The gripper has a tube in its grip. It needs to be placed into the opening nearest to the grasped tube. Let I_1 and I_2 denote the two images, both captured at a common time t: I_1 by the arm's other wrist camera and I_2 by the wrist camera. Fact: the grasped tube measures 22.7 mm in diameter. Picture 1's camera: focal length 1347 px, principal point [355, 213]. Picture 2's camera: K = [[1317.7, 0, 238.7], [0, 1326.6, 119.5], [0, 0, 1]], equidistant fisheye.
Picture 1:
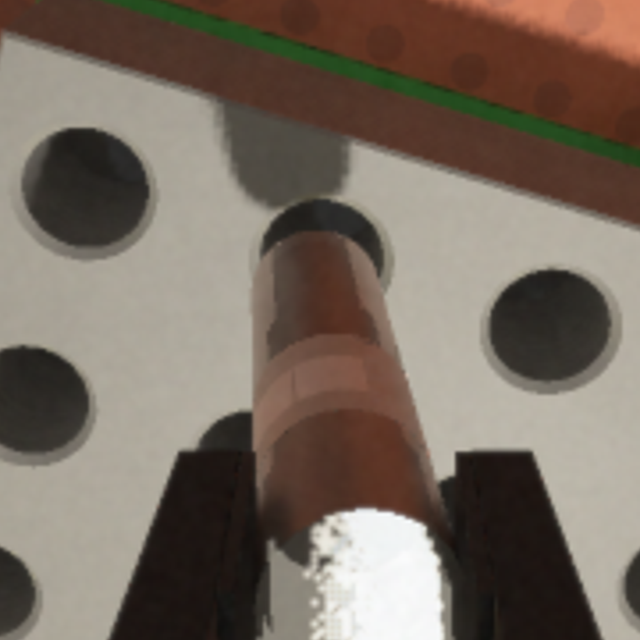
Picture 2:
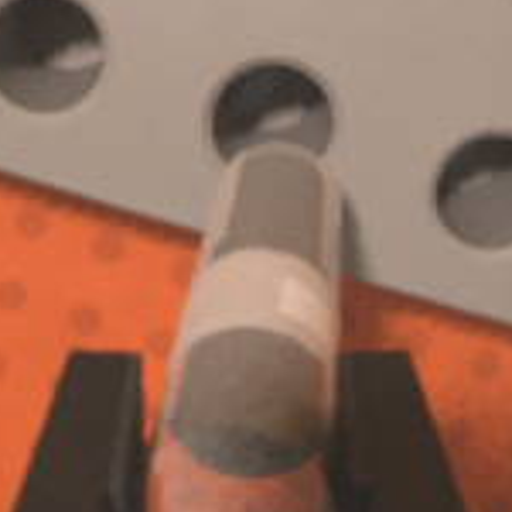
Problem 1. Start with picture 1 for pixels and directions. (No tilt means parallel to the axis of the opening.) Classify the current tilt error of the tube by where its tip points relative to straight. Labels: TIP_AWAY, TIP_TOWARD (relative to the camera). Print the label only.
TIP_AWAY
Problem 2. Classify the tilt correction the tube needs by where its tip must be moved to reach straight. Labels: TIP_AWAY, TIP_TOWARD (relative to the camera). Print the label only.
TIP_TOWARD
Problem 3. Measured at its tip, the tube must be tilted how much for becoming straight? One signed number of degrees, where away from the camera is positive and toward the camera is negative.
-3°
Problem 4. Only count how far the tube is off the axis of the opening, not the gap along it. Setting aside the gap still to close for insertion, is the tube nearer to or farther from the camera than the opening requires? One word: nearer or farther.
nearer
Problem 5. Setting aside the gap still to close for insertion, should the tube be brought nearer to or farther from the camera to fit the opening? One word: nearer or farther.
farther
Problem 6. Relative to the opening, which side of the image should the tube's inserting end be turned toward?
Right
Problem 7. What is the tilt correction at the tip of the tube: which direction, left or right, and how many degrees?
Right, 4°
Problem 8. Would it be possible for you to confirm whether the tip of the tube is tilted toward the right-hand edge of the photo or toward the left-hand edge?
It is tilted toward the left-hand edge.
